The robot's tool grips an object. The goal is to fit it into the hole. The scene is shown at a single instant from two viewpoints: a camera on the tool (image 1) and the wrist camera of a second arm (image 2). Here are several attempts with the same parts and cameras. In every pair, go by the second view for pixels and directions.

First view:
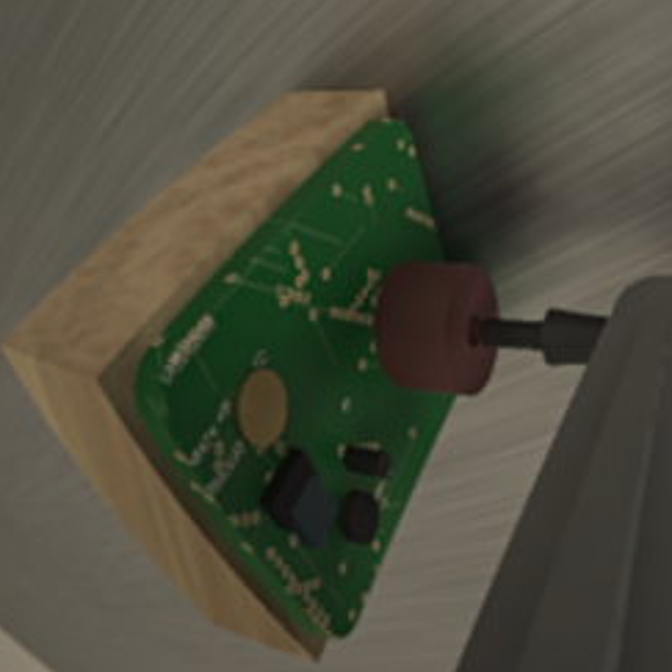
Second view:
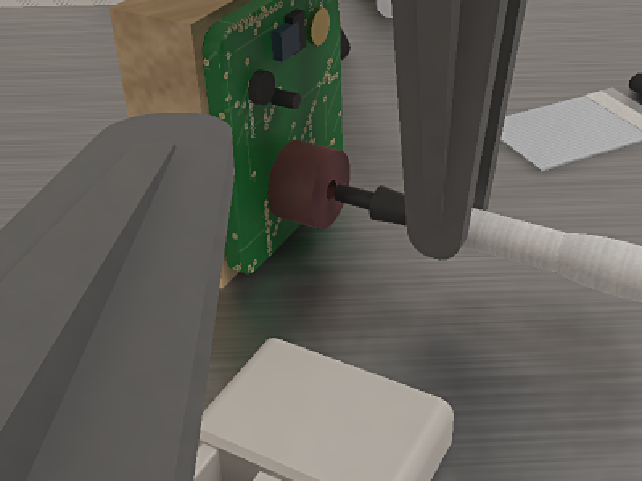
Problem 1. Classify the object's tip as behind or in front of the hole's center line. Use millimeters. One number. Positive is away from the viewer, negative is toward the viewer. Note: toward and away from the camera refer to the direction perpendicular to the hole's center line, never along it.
0
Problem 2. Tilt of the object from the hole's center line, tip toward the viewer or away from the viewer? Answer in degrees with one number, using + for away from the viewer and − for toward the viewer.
0

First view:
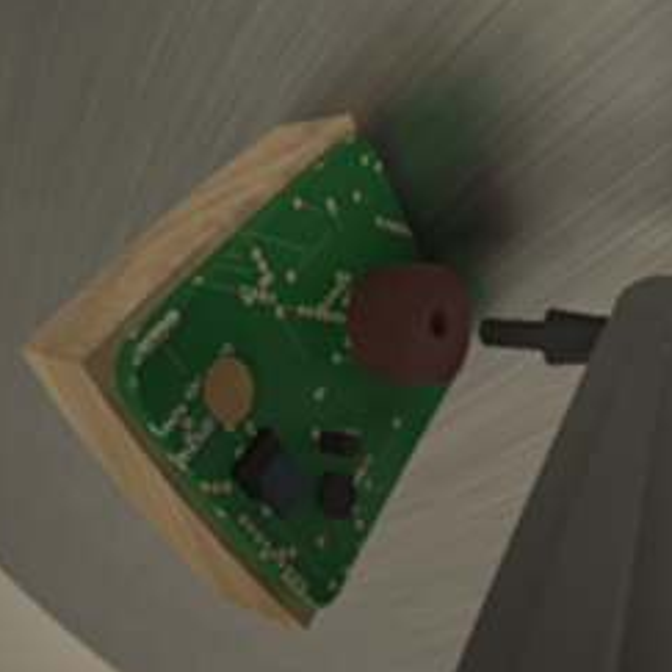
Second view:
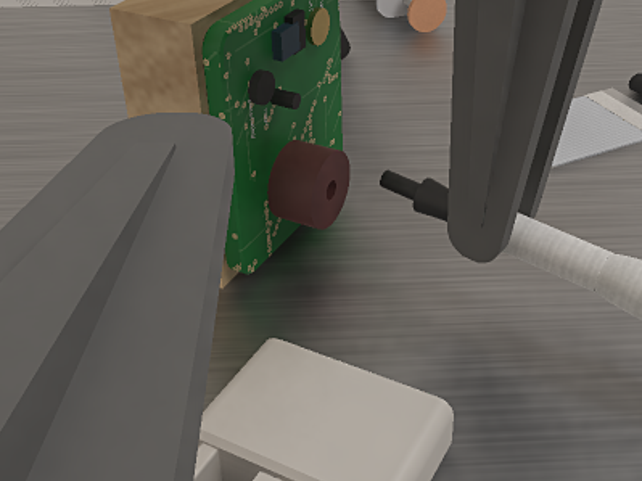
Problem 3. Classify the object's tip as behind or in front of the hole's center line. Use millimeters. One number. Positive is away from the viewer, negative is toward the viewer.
-1
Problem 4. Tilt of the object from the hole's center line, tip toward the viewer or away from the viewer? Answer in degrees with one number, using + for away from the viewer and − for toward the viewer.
5

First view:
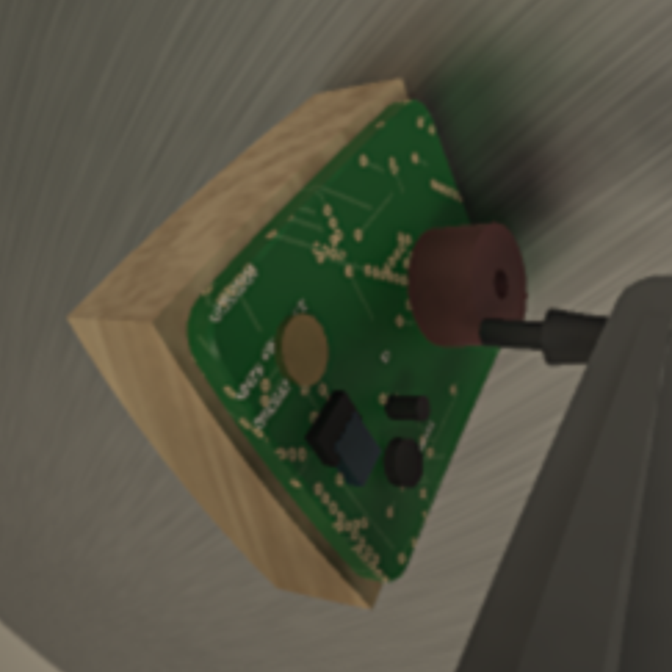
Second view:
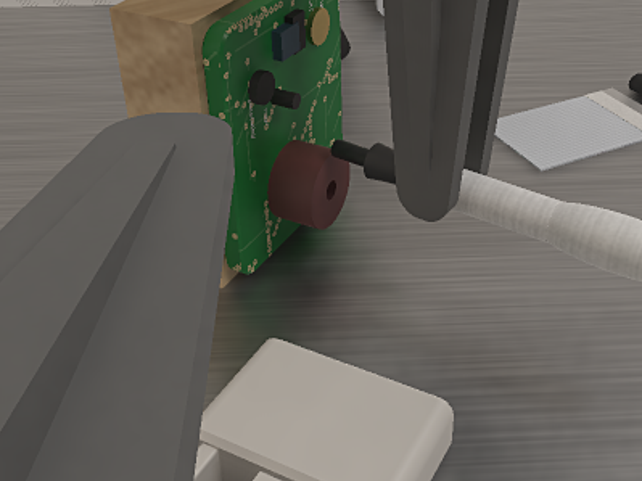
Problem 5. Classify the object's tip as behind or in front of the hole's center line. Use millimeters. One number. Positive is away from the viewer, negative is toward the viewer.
-6
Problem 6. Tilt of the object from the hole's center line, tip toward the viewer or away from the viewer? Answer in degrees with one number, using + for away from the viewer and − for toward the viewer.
6

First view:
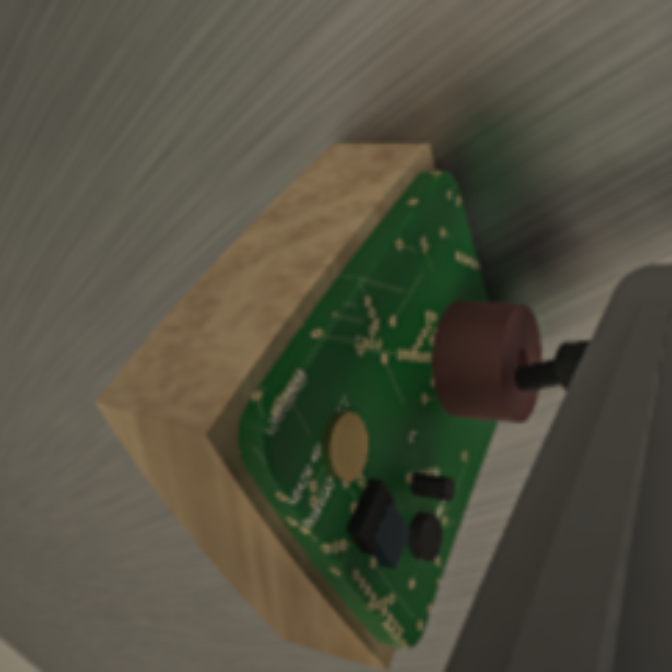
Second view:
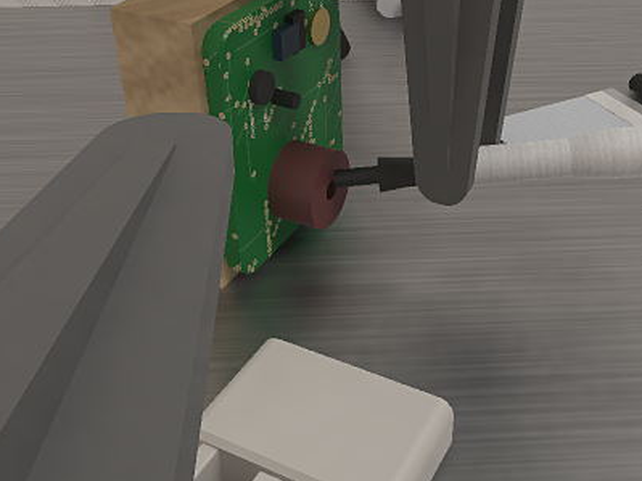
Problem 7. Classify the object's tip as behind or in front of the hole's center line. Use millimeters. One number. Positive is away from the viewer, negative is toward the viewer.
-2
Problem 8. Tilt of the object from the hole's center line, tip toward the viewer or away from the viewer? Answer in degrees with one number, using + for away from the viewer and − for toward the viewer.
-16

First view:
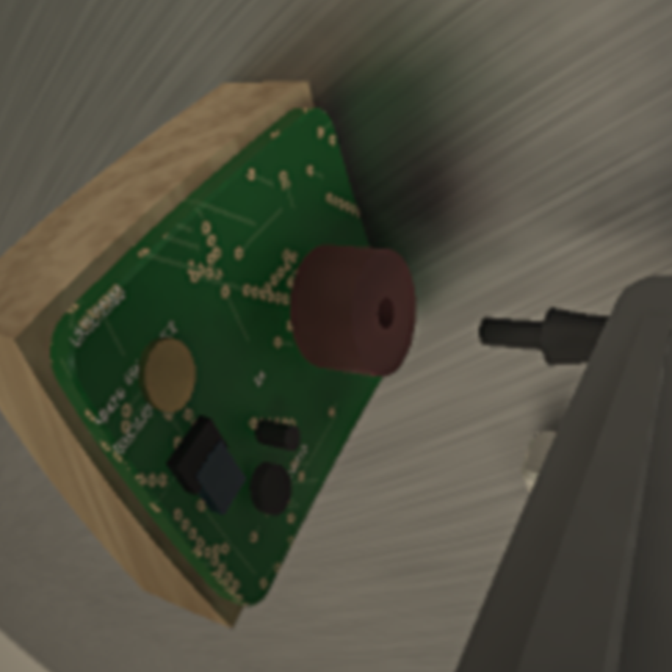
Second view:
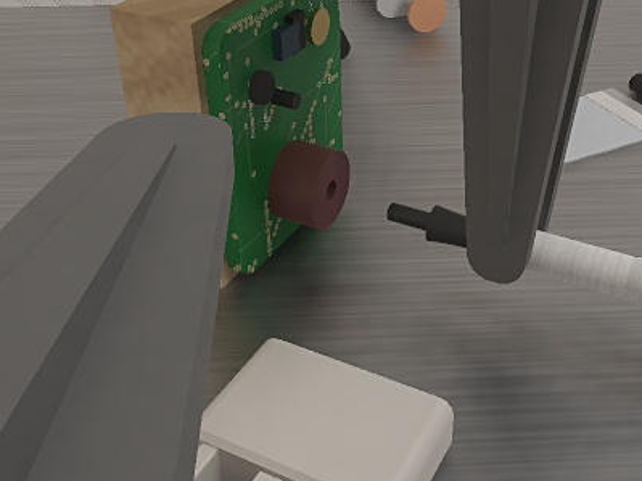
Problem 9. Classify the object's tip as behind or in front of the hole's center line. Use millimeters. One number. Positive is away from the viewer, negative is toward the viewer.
-1
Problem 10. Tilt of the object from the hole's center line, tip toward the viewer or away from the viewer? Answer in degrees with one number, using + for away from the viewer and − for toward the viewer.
0
